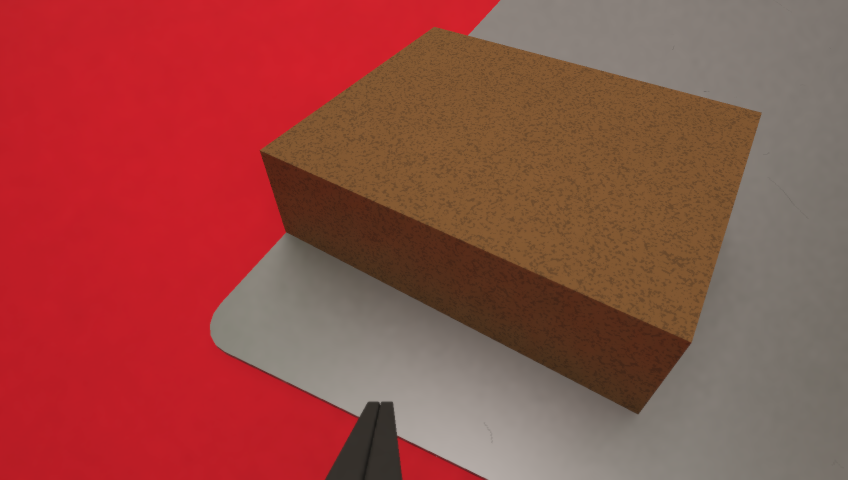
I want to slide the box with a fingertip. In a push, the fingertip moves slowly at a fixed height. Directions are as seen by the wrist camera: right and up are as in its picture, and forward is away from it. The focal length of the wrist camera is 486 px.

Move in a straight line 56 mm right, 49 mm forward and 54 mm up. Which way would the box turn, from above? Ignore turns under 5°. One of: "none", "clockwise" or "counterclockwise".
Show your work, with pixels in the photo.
The push goes from [381, 434] to [575, 200].
In the photo, it goes mostly up.
The center of mass is at [512, 175].
The push's line passes right of the center of mass.
Pushing up, right of the center of mass, turns it counterclockwise.
Answer: counterclockwise
